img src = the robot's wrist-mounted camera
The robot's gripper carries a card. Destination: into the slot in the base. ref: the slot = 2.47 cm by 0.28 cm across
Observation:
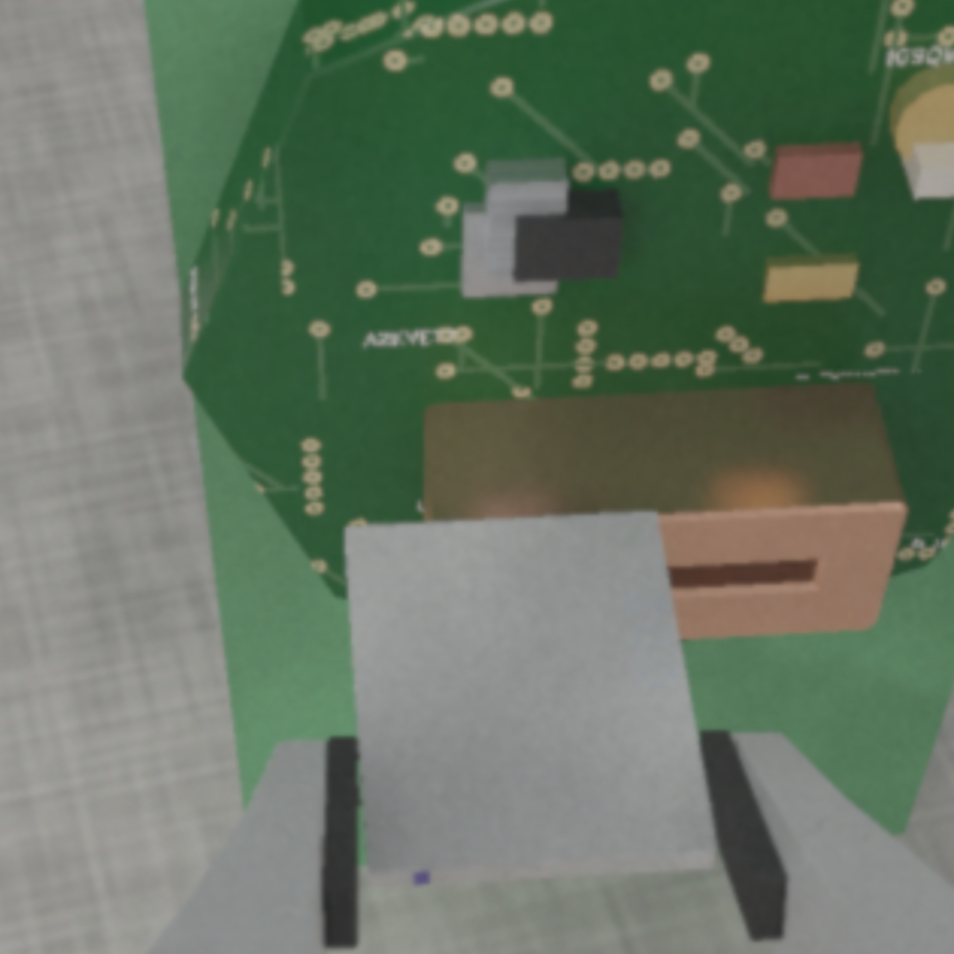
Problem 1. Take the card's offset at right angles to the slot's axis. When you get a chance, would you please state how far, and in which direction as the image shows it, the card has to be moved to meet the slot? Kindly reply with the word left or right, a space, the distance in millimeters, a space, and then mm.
right 12.1 mm
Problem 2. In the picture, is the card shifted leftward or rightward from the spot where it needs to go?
It's shifted leftward.
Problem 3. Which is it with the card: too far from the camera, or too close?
Too close to the camera, 9.9 mm.
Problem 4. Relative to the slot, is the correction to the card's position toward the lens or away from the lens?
Away from the lens
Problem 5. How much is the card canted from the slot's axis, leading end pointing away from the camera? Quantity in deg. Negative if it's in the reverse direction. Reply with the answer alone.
0
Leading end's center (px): (500, 526)
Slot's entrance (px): (665, 583)
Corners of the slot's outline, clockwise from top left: (512, 579), (820, 563), (814, 586), (511, 603)
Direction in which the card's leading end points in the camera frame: [-0.07, -0.82, 0.56]
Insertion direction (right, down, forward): [-0.07, -0.82, 0.56]
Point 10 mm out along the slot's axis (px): (682, 679)
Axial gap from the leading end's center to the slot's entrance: 0.2 mm
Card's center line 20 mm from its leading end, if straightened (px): (525, 732)
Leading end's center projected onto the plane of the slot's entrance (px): (500, 525)
